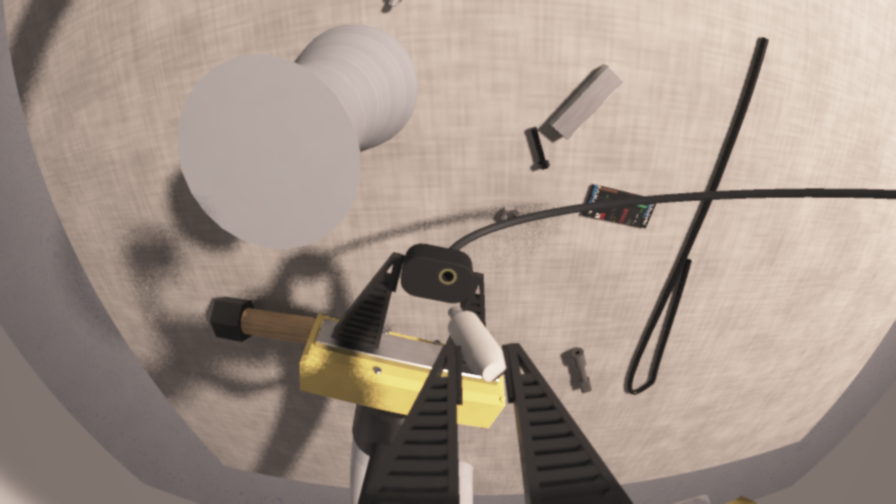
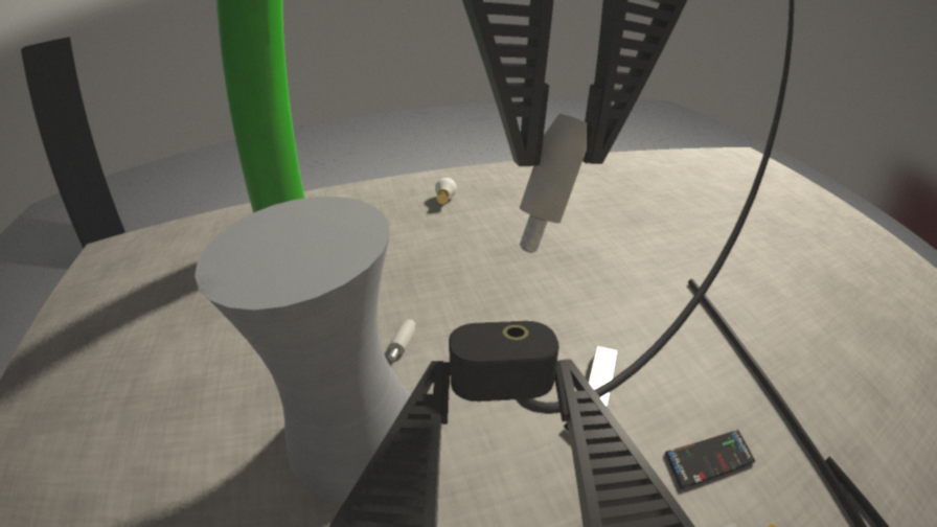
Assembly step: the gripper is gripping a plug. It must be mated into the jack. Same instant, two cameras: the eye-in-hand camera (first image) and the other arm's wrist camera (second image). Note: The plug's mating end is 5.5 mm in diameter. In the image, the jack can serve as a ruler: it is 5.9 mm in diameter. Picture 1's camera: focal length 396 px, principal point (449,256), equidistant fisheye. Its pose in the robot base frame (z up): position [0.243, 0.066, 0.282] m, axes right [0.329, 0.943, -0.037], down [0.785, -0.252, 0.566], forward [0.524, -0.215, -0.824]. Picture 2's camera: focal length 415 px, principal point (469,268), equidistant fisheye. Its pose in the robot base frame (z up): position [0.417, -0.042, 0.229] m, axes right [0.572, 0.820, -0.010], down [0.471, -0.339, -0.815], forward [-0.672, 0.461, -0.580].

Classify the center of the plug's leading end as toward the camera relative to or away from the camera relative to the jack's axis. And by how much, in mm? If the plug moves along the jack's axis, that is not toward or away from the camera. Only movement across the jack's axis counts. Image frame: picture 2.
away, 0.7 mm

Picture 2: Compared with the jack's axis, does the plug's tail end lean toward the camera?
no

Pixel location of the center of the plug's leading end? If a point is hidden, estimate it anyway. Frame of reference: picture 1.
(453,310)

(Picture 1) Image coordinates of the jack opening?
(447,276)

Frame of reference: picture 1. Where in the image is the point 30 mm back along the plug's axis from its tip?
(482,354)

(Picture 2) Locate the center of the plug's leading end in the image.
(527,250)

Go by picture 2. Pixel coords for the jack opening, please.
(515,332)

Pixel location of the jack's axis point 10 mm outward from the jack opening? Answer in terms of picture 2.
(517,305)

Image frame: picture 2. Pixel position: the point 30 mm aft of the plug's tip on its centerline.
(561,151)

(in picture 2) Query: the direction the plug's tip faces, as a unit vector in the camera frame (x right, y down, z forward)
[-0.29, 0.90, 0.33]

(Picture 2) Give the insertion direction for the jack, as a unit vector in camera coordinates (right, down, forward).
[0.01, 0.90, 0.44]

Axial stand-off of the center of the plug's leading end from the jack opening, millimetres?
28.4 mm

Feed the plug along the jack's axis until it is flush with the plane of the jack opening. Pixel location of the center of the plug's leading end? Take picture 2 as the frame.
(522,331)

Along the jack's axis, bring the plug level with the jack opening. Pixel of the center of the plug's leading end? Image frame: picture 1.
(452,276)
